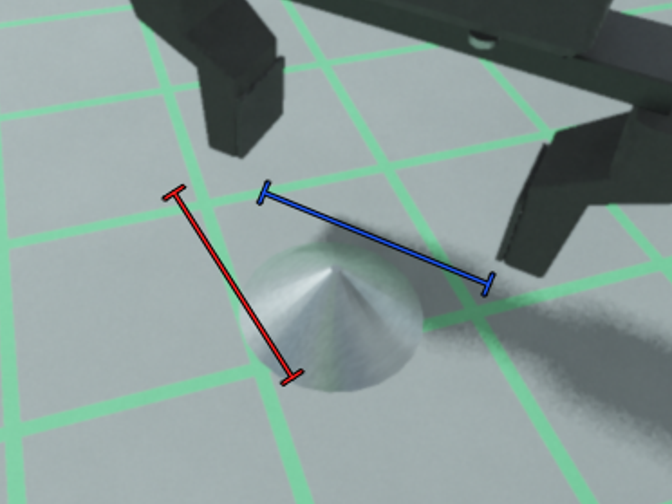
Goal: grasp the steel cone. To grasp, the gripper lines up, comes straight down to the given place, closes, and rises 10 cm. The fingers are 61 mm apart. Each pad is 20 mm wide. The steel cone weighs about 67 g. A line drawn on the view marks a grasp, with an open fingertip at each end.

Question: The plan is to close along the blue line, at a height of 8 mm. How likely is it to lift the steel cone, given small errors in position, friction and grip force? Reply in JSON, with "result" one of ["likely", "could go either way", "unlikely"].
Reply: {"result": "unlikely"}
